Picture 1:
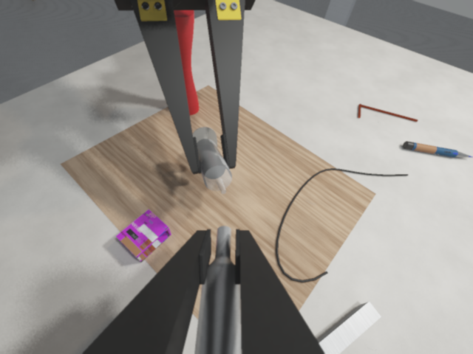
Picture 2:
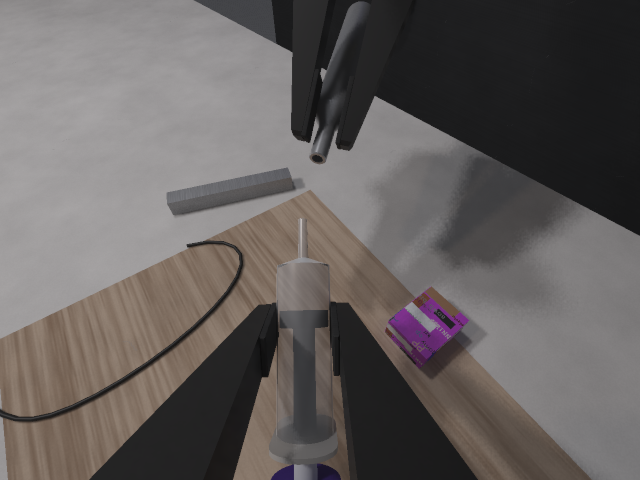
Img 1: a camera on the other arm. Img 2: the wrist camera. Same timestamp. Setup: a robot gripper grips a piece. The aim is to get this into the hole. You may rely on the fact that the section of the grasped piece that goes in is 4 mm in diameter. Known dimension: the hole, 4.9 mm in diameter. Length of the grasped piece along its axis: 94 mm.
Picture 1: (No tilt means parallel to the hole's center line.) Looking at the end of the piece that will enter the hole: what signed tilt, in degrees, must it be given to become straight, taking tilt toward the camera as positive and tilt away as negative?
-15°

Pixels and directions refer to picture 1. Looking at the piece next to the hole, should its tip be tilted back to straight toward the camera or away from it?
Its tip should be tilted back away from the camera.

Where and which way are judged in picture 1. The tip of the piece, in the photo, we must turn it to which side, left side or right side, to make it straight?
left

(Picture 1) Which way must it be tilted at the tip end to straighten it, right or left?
left

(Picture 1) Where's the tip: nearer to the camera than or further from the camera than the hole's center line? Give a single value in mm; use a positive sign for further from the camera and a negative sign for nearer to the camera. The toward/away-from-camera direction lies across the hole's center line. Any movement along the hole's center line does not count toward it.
0.7

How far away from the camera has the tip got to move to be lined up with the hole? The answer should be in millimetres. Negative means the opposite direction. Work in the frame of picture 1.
-0.7
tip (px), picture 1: [223, 191]
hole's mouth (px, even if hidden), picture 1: [224, 229]
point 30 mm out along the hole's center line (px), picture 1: [226, 191]
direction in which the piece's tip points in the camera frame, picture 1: [0.26, 0.46, -0.85]
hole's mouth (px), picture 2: [317, 159]
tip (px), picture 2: [302, 219]
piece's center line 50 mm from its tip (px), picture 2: [304, 350]
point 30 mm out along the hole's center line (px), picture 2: [298, 218]
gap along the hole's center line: 29.7 mm
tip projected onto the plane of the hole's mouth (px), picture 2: [320, 160]
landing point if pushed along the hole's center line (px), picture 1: [221, 230]
